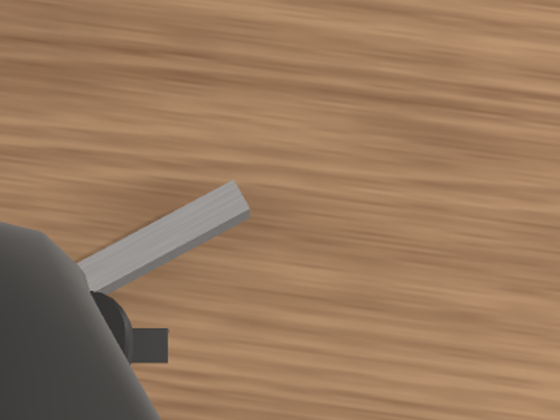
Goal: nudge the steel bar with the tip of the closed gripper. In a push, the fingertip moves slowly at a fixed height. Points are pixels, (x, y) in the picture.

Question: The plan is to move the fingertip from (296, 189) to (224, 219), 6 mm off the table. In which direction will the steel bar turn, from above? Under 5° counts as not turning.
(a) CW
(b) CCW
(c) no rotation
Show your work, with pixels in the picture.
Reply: In the picture, it goes mostly left.
The center of mass is at (150, 247).
The push's line passes through the center of mass.
Pushing left, through the center of mass, slides it with almost no turn.
Answer: c
